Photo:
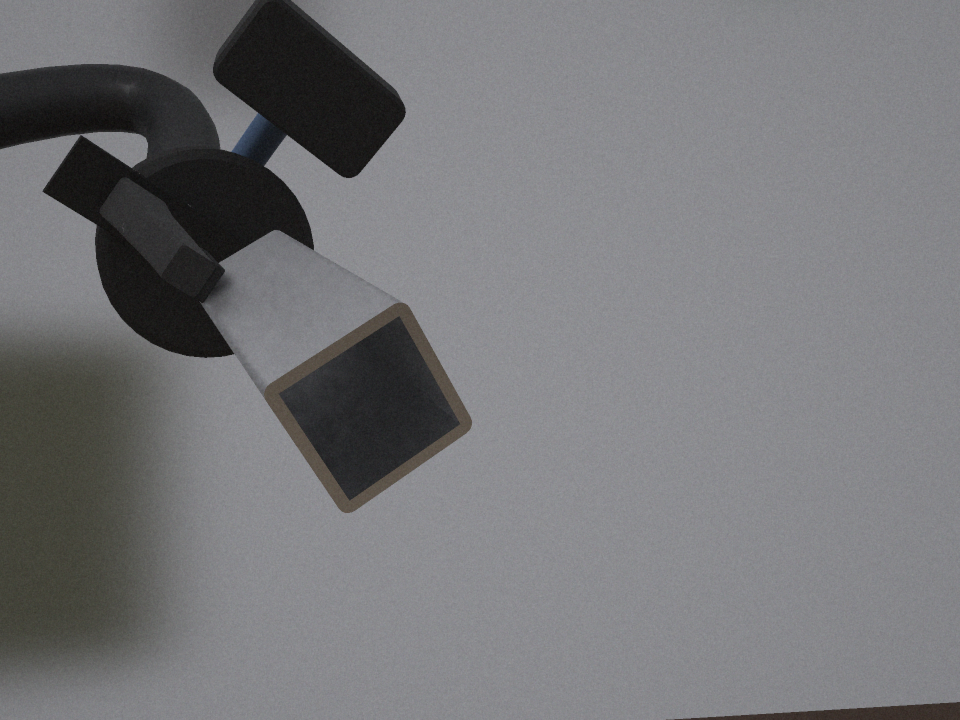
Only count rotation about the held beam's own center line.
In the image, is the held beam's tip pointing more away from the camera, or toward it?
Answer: Toward
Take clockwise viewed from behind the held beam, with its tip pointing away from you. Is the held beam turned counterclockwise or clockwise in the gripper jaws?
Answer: Counterclockwise
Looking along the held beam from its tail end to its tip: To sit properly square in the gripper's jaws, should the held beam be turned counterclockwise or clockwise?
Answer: Clockwise
